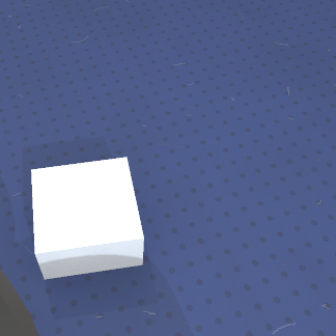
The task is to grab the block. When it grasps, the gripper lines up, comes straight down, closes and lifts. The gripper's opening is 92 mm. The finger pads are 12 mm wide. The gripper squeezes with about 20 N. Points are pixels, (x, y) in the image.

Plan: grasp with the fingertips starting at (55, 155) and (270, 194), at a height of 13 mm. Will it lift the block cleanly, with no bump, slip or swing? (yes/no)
no
